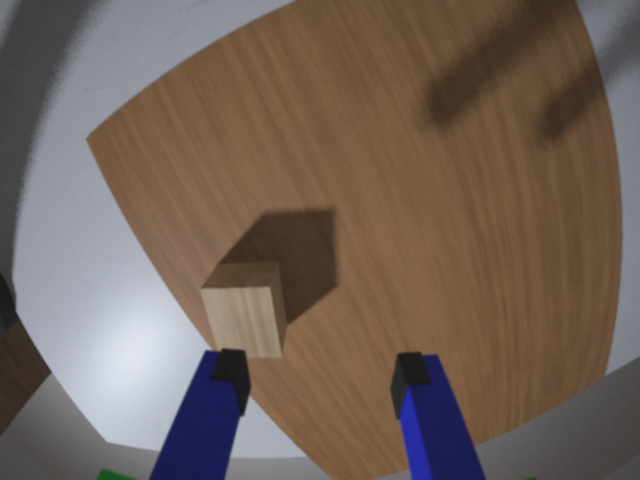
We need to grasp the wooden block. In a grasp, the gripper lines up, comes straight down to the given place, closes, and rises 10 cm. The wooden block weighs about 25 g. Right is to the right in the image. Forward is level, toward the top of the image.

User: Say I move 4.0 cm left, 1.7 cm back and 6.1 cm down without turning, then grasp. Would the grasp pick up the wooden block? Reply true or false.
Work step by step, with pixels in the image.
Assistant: Open fingertips: (205, 308) and (293, 313)
Their height above the table: 1.4 cm
Way in: clear.
The fingers overlap it by 1.4 cm from their tips.
Width at the pads: 3.5 cm
Once gripped, the pads press on it about 5° from head-on.
Weight: about 25 g
Center of mass: (247, 310), 0.0 cm horizontally from the middle of where it's gripped
The pads can hold that.
Answer: true

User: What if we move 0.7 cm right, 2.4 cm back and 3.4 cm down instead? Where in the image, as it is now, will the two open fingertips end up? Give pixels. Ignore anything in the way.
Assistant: (283, 357) and (388, 357)

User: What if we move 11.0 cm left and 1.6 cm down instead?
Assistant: (52, 315) and (123, 328)

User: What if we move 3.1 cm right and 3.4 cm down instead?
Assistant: (338, 315) and (447, 313)

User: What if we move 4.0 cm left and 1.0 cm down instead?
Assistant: (158, 342) and (278, 353)

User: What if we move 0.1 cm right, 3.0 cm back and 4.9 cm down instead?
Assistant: (276, 346) and (371, 348)

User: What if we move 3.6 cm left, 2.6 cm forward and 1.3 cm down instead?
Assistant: (153, 280) and (286, 287)

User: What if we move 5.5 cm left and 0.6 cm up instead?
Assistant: (109, 361) and (227, 381)
